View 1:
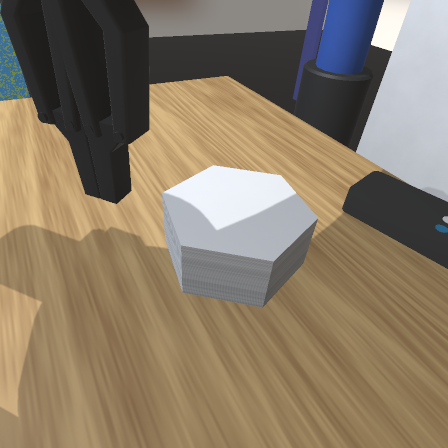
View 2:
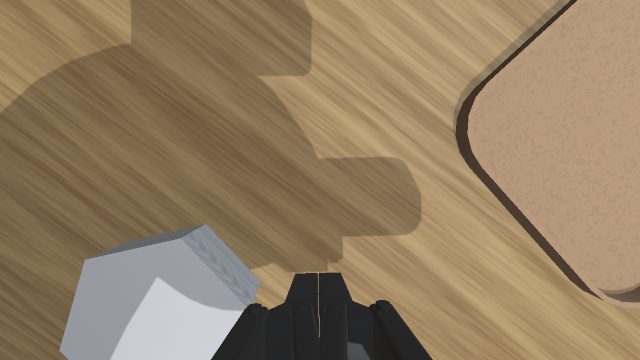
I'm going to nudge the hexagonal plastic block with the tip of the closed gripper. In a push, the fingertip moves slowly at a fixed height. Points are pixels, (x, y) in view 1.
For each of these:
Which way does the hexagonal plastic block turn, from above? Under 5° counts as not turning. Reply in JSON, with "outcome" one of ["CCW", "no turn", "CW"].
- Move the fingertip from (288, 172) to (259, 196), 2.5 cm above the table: {"outcome": "no turn"}
